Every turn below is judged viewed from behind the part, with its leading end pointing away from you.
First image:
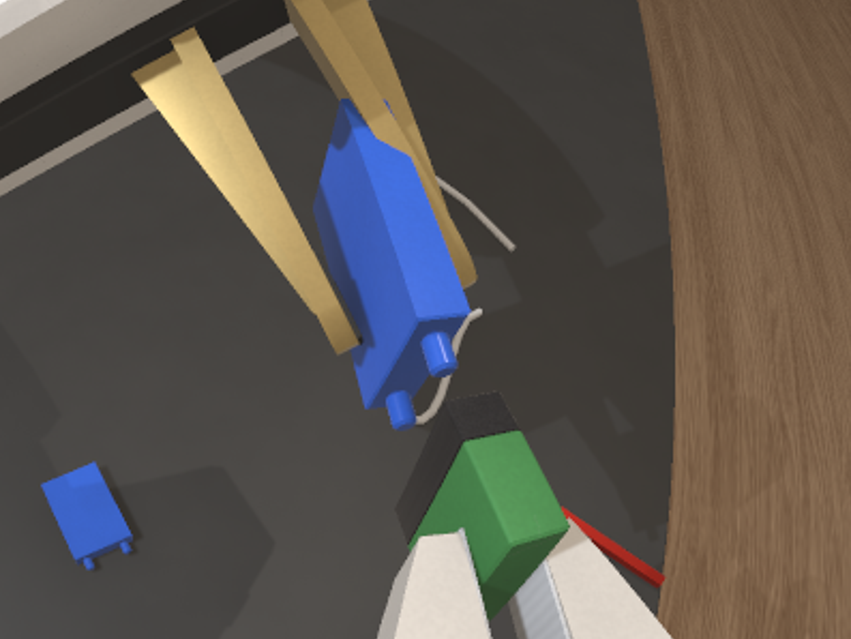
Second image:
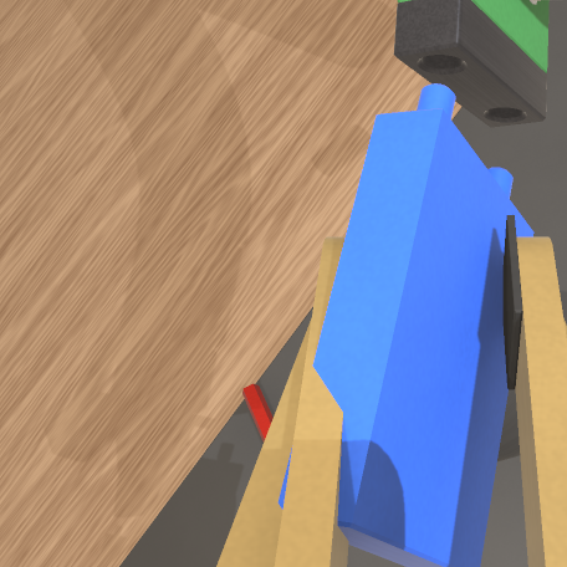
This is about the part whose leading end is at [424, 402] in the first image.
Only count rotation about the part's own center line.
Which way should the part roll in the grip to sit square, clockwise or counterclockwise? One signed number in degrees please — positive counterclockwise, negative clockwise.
-25
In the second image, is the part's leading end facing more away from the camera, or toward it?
away
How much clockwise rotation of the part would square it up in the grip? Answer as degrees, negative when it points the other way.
25
